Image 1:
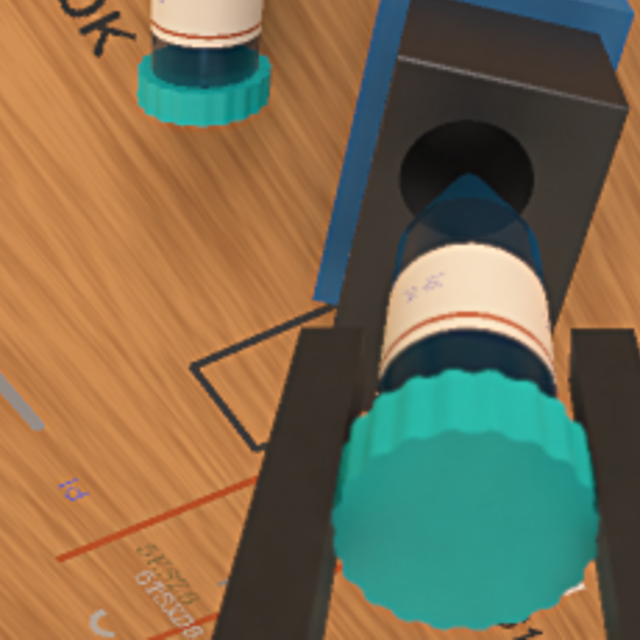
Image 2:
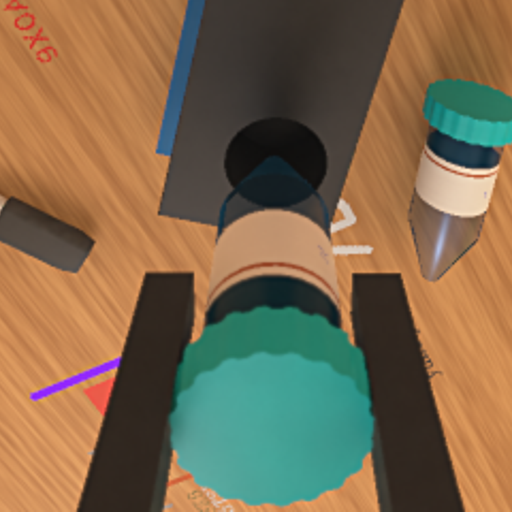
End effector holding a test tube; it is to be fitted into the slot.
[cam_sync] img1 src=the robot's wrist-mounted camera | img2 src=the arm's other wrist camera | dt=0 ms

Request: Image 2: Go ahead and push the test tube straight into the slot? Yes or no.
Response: Yes. It's lined up and straight, so slide it straight in.
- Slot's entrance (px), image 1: (466,180)
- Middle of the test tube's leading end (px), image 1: (468,187)
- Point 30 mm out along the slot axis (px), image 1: (465,285)
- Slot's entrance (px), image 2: (275,163)
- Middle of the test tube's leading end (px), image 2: (274,166)
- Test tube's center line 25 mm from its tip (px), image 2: (273,233)
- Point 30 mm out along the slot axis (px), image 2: (275,244)
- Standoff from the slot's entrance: 1.8 mm
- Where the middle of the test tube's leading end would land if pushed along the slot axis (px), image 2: (274,162)
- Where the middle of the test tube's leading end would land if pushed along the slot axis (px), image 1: (468,182)
